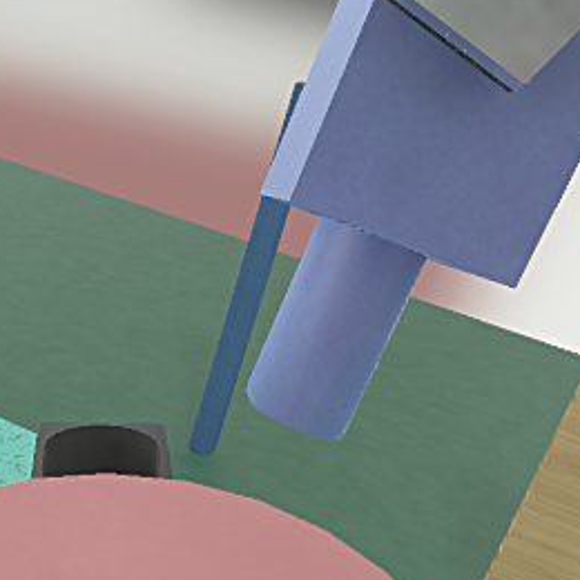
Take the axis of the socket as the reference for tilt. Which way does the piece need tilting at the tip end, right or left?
Right

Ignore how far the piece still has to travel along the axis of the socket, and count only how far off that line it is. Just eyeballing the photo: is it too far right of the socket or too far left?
It's too far right.

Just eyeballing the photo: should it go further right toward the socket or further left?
It should go further left.

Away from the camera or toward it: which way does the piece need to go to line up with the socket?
toward

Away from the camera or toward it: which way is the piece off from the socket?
away

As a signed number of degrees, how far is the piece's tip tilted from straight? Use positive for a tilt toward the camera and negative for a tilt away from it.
+10°

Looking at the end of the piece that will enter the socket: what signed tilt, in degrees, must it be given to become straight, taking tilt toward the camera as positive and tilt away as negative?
-10°
